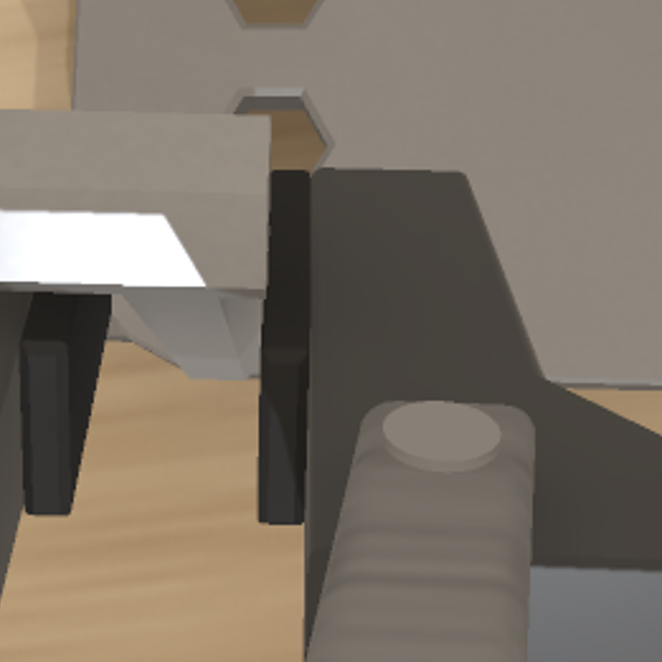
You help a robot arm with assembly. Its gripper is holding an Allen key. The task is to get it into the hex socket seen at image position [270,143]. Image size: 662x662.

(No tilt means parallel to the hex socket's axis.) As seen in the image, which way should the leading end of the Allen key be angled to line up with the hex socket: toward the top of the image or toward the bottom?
bottom
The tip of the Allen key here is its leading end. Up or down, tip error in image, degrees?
Up 2°
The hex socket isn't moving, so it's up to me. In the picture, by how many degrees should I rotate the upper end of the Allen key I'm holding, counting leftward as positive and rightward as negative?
4°
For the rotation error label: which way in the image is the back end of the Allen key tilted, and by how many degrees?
Right, 4°
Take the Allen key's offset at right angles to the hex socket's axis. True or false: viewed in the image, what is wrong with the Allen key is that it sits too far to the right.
False
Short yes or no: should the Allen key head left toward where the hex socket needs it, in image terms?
No
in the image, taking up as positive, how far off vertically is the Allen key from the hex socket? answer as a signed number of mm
-17.4 mm
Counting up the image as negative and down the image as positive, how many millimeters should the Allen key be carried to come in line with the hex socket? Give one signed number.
-17.4 mm
